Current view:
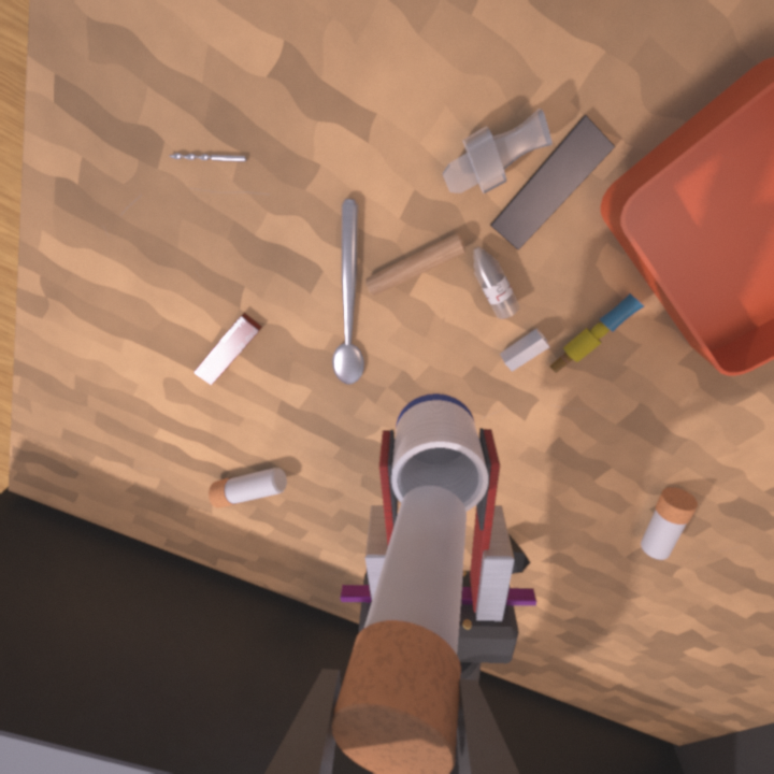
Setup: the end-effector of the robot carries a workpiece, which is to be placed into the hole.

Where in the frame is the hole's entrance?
[439, 481]

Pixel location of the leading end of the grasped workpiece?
[433, 509]

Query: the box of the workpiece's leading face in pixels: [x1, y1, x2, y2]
[406, 486, 461, 531]

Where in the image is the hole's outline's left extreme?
[400, 483]

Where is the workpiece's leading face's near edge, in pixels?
[432, 486]

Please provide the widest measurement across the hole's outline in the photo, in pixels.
79 px

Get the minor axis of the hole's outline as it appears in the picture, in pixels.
62 px

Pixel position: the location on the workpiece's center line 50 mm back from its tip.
[413, 620]

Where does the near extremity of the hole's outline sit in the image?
[437, 449]

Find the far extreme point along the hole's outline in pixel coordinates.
[441, 511]

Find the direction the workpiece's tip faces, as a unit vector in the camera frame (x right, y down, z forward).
[0.23, -0.40, 0.89]

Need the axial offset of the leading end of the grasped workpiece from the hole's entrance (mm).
3 mm

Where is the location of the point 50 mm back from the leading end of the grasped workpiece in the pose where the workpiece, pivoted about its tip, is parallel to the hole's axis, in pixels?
[440, 628]

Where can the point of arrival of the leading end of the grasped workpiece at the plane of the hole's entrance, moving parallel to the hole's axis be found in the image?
[433, 505]

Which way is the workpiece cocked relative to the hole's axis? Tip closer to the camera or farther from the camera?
Farther

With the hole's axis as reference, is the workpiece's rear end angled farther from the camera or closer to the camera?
Closer

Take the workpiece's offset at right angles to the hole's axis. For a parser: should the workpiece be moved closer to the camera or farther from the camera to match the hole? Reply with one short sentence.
It should be moved closer to the camera.

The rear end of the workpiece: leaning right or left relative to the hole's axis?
Left
